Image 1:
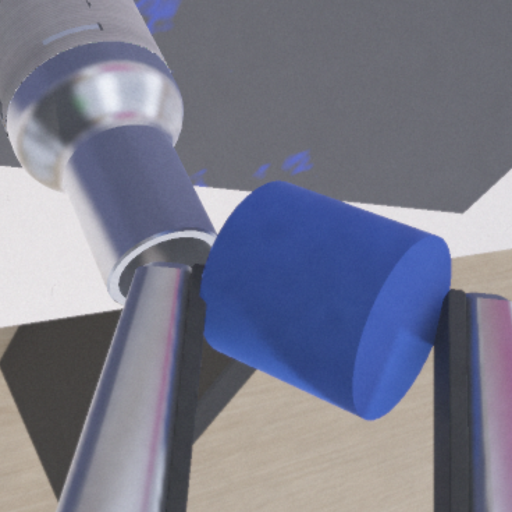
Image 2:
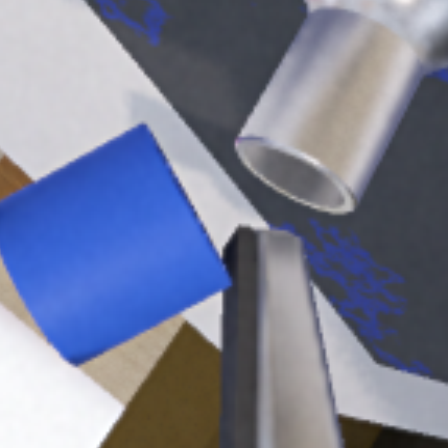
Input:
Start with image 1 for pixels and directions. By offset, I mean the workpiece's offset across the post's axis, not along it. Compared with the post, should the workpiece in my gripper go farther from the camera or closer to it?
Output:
It should go farther from the camera.
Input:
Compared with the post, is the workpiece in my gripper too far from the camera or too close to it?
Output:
It's too close to the camera.
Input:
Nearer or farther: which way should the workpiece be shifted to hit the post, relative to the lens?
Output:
Farther
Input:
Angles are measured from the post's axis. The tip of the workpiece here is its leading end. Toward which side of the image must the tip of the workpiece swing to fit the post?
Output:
Right
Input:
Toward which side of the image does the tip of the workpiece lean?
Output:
Left
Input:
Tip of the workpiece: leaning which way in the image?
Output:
Left
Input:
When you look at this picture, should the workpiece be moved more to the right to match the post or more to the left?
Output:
left
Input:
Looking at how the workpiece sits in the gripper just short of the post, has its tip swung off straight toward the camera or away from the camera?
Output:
Its tip has swung 7° away from the camera.
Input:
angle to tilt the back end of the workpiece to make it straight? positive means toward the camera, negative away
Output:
-7°
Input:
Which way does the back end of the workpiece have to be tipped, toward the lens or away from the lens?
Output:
Away from the lens
